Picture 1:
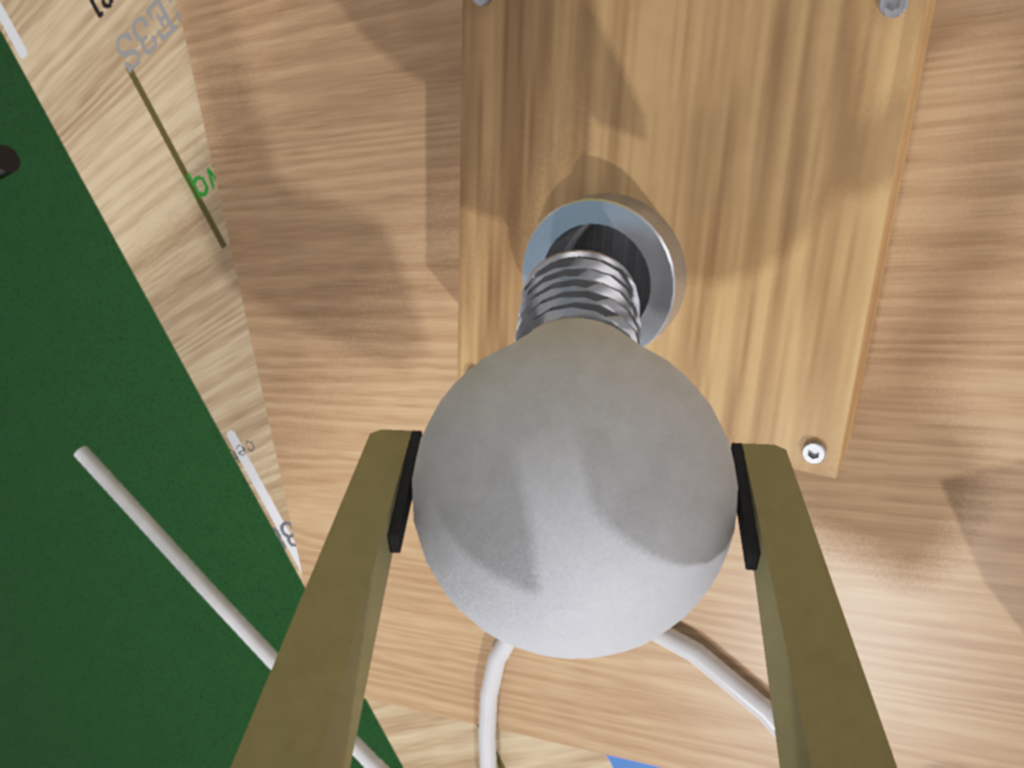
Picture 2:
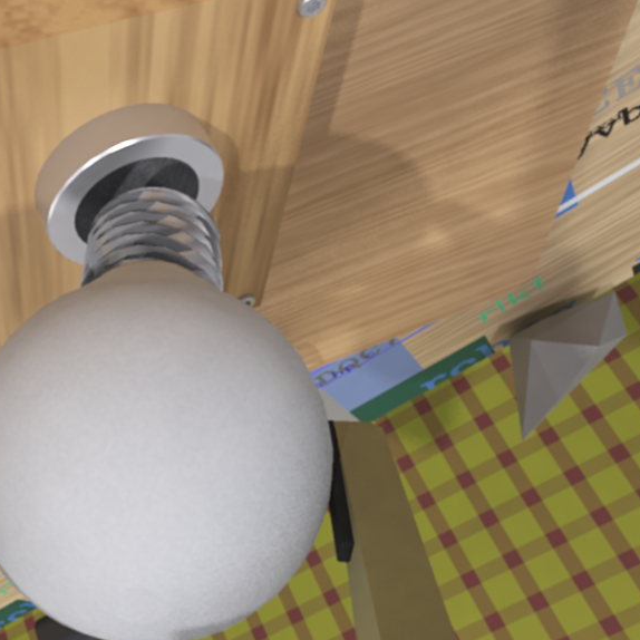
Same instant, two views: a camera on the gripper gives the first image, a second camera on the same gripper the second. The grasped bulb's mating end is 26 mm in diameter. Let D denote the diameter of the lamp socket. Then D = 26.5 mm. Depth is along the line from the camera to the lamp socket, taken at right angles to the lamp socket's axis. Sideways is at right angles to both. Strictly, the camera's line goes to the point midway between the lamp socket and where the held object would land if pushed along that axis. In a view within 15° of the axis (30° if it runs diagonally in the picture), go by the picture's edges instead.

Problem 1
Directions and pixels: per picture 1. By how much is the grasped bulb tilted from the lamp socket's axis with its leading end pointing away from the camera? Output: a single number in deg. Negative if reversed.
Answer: +7
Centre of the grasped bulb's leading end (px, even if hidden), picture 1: [579, 297]
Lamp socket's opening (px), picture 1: [594, 281]
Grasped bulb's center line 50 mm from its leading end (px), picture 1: [574, 457]
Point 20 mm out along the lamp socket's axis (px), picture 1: [559, 303]
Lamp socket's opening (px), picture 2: [137, 206]
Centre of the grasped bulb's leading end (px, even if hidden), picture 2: [153, 241]
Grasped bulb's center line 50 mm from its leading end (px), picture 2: [147, 419]
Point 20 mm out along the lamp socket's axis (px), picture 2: [173, 282]
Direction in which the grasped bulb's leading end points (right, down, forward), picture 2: [0.08, -0.64, 0.77]
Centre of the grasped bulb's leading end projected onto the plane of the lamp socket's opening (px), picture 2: [134, 203]
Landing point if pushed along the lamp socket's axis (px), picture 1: [597, 286]
